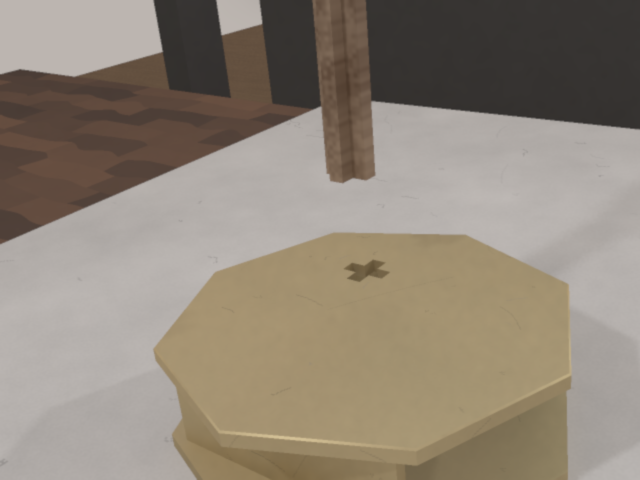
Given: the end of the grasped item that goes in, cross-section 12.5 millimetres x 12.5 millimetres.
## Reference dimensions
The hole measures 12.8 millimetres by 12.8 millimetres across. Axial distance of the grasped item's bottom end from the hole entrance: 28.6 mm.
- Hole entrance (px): (366, 270)
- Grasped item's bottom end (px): (350, 174)
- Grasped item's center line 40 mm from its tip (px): (339, 15)
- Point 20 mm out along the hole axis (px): (360, 202)
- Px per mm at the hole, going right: 3.7
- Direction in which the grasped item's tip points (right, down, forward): [0.08, 0.91, 0.40]
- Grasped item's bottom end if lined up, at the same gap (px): (358, 172)
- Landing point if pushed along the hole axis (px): (359, 273)
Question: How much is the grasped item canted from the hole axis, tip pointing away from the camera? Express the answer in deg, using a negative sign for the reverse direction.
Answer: -1
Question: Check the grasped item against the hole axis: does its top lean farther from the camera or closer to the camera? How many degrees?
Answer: Farther, 1 degree
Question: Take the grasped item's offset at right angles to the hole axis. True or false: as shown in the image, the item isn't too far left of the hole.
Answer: False
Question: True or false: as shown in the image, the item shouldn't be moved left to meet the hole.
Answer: True
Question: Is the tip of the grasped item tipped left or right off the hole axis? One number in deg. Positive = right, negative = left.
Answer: -1
